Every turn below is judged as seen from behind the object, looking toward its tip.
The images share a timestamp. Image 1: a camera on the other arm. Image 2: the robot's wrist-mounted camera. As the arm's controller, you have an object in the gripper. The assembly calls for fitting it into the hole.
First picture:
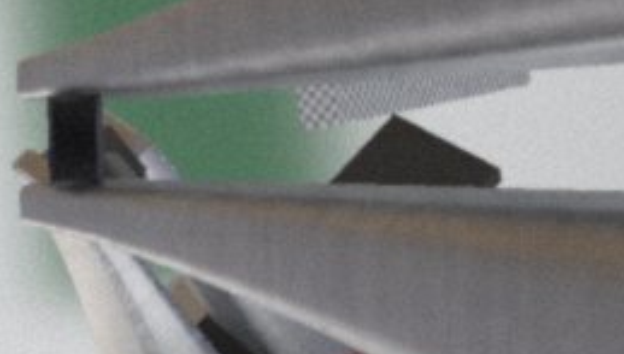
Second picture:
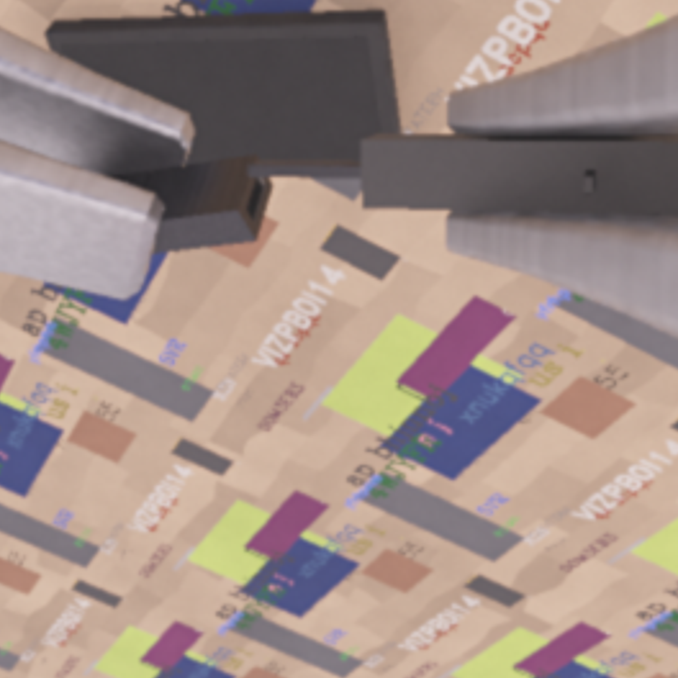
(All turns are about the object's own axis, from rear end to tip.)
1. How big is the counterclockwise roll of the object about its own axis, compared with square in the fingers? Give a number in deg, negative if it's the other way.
6.5
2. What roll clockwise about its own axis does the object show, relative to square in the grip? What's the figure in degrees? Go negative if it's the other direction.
-6.5
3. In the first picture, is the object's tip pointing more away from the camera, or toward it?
toward
